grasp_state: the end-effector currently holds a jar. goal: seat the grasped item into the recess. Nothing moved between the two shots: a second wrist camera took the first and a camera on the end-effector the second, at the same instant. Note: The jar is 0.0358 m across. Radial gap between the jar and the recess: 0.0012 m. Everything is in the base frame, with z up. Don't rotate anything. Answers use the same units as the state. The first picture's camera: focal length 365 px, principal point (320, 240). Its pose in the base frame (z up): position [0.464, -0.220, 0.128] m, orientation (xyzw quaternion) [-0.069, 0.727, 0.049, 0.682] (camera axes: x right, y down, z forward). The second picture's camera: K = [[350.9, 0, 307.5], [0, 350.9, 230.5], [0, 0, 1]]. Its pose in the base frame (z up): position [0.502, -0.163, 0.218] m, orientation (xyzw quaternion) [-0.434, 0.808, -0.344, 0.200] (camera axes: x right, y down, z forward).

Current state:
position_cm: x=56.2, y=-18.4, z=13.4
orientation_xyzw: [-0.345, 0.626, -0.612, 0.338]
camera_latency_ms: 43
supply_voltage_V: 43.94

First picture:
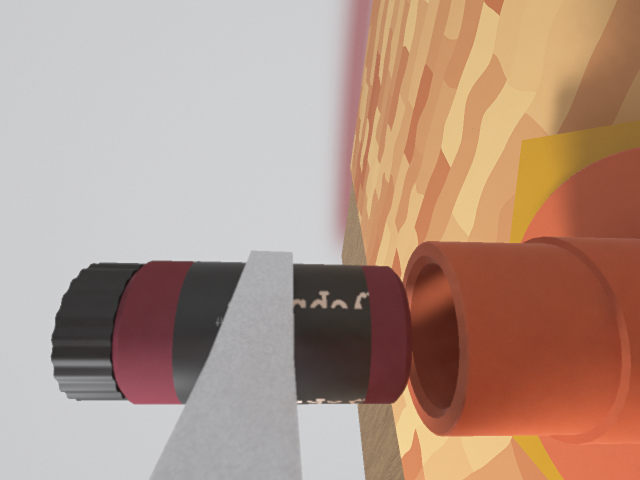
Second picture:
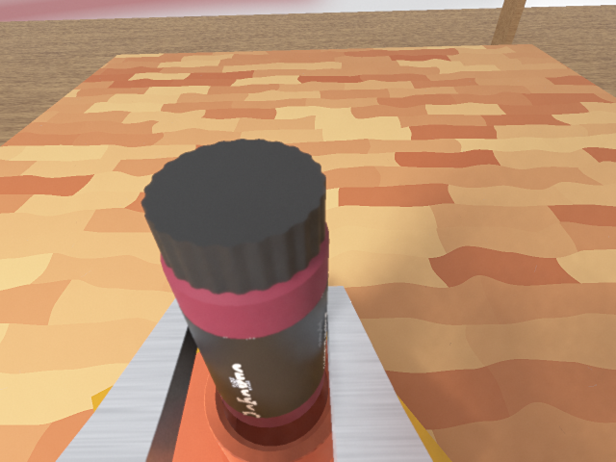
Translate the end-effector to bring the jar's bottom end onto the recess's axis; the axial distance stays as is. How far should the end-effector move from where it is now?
x=0.0, y=0.0, z=0.0

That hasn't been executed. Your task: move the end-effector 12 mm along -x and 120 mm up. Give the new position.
x=55.0, y=-18.4, z=25.4
